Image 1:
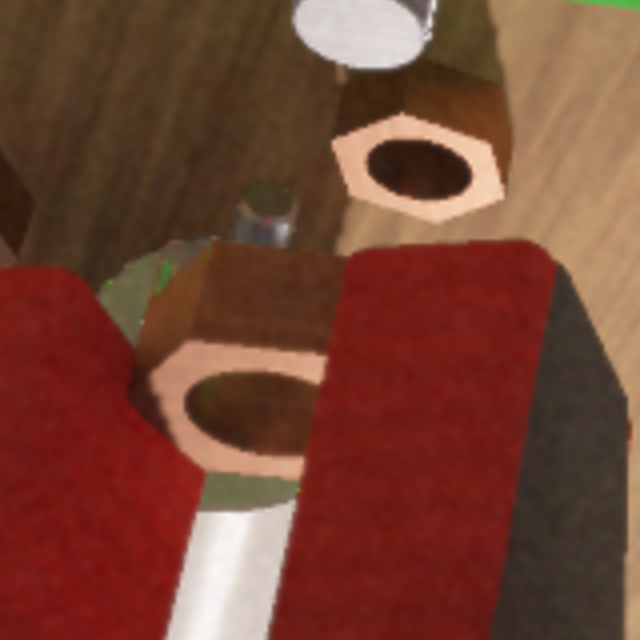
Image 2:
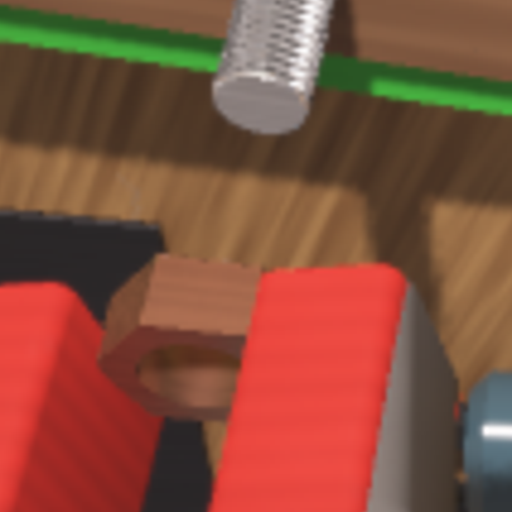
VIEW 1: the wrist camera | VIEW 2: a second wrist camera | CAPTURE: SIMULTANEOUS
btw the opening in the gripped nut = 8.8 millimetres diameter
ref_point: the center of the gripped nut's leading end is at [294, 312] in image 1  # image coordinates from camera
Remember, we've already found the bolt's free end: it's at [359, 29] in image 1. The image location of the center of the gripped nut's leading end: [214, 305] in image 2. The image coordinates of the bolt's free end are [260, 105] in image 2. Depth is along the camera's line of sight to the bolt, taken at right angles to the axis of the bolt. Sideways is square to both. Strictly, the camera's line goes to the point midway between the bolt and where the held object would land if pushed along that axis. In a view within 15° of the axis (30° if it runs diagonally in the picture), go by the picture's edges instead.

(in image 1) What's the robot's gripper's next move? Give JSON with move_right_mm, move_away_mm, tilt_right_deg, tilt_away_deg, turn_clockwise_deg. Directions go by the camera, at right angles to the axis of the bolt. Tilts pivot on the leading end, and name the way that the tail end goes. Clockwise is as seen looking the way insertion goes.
{"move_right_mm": 0.1, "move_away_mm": 0.1, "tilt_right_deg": 0, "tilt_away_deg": 0, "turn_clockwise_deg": 0}

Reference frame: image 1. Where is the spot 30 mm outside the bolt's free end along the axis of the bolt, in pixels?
[264, 449]

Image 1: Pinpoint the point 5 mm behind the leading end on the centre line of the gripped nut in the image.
[277, 387]

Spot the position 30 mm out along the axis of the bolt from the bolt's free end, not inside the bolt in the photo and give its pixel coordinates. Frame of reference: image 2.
[192, 399]

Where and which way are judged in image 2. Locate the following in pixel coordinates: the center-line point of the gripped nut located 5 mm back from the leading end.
[202, 357]

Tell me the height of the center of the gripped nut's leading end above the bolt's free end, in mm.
21.1 mm

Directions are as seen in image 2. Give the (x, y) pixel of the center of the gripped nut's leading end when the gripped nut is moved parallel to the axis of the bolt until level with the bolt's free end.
[261, 106]

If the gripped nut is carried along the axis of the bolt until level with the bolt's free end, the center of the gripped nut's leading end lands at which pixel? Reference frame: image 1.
[358, 28]
